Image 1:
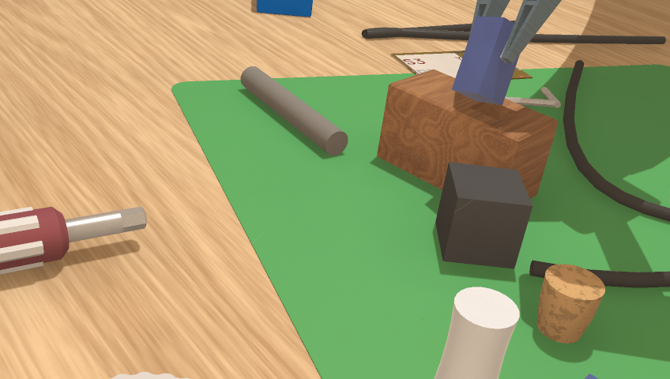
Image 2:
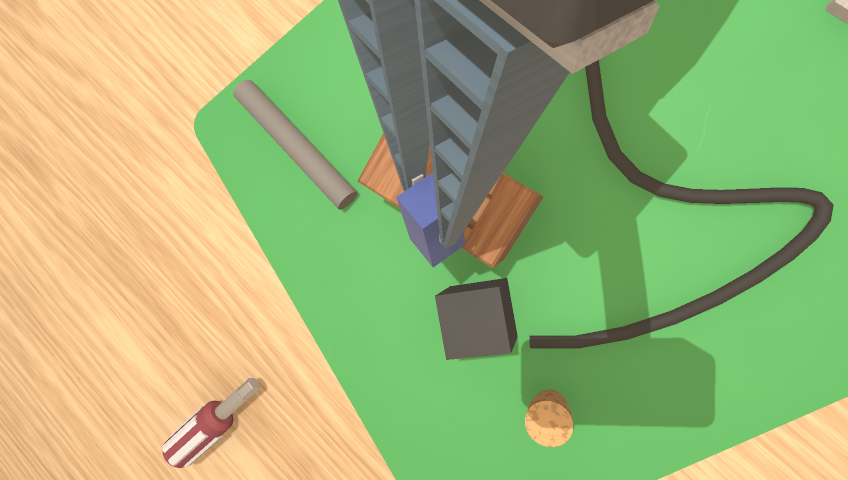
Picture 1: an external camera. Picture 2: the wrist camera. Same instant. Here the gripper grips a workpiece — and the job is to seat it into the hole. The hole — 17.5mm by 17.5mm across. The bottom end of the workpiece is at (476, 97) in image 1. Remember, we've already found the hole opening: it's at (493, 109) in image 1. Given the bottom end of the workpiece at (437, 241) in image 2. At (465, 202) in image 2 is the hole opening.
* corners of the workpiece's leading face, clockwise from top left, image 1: (451, 89), (478, 93), (502, 105), (475, 101)
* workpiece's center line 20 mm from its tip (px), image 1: (491, 56)
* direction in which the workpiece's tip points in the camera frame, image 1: [-0.32, 0.95, 0.02]
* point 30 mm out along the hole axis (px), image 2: (450, 201)
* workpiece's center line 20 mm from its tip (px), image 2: (432, 219)
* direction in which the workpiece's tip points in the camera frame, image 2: [0.12, 0.44, 0.89]
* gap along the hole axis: 11.3 mm
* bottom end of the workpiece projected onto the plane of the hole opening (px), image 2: (443, 240)
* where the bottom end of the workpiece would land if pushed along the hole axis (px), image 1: (471, 119)

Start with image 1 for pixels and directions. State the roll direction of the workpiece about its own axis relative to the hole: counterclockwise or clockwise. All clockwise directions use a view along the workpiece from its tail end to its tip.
clockwise

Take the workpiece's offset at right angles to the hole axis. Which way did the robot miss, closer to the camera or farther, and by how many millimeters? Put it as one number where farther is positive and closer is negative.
-17.6 mm

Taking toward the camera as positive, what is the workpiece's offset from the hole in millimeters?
17.6 mm

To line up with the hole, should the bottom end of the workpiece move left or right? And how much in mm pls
8.9 mm right

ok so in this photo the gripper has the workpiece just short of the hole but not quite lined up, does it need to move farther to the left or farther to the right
farther to the right

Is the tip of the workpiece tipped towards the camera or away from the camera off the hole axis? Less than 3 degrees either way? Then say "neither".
towards

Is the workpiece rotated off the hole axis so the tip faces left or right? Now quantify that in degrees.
5 degrees left

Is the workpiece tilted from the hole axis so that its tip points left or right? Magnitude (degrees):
5 degrees left

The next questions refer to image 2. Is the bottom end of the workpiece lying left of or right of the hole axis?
left

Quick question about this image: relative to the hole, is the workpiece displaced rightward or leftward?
It's displaced leftward.
